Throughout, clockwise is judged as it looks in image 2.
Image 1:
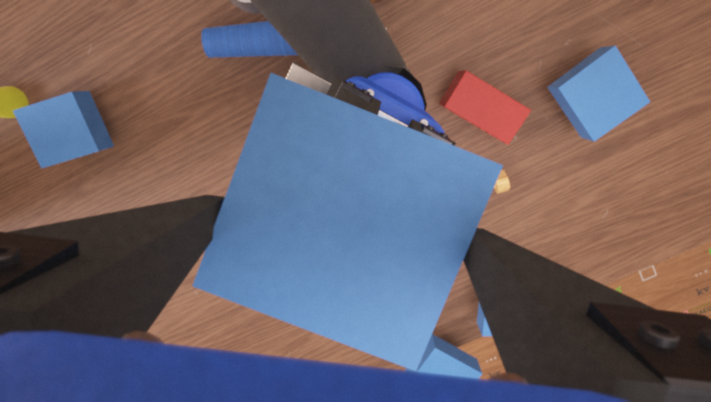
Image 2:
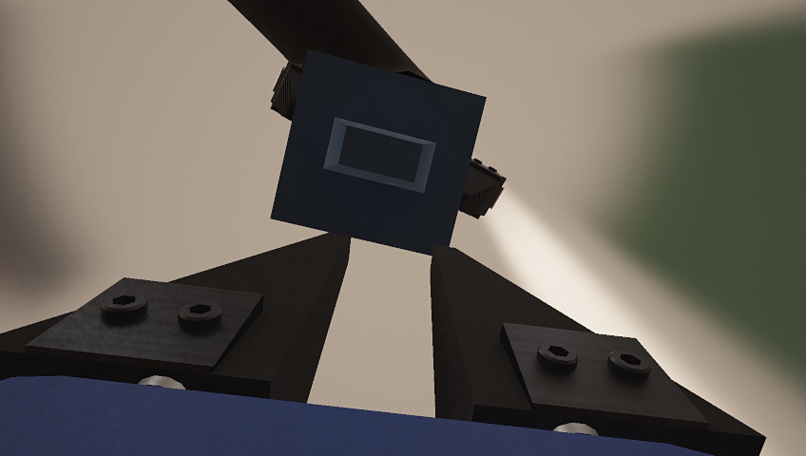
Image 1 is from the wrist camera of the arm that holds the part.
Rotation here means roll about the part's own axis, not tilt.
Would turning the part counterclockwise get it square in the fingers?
no

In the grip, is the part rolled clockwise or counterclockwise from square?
counterclockwise
